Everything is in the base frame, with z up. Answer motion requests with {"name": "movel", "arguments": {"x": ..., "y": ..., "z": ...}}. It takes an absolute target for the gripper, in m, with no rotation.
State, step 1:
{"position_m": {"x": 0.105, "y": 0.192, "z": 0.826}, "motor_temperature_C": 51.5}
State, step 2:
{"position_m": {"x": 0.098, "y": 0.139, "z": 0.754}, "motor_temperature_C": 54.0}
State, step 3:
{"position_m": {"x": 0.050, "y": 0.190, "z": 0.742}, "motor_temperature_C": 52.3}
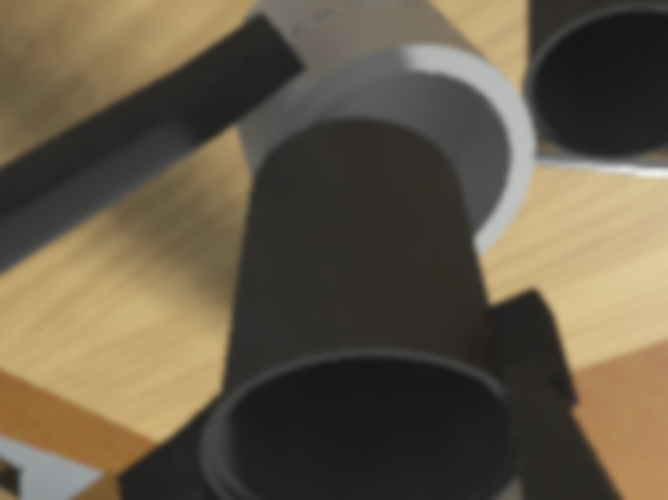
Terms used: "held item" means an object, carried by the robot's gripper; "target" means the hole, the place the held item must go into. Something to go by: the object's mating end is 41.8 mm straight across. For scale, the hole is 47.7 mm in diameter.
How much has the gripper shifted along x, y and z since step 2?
{"x": -0.048, "y": 0.051, "z": -0.012}
